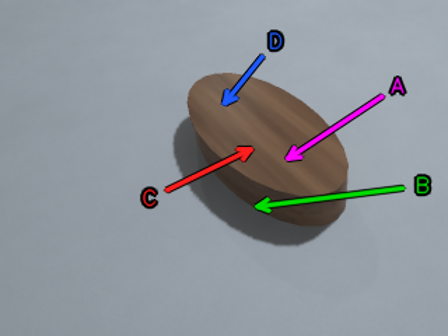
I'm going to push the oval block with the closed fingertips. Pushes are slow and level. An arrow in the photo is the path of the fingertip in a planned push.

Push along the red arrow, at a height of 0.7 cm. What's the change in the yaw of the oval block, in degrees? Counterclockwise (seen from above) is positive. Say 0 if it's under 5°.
0
